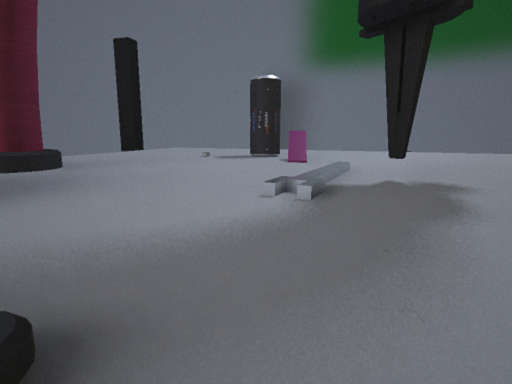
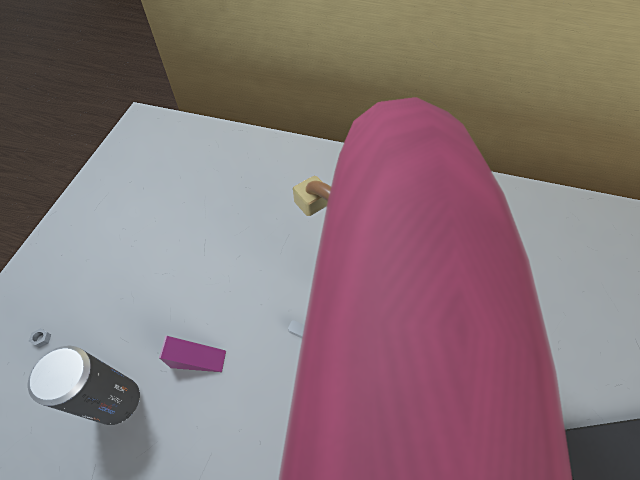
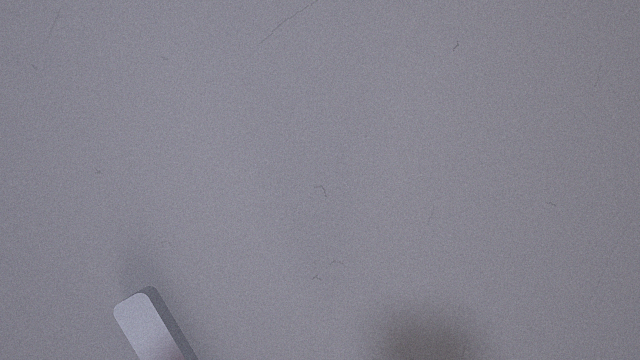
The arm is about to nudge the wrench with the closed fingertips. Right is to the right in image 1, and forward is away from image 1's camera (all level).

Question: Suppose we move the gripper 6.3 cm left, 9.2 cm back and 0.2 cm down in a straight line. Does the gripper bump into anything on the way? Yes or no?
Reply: No
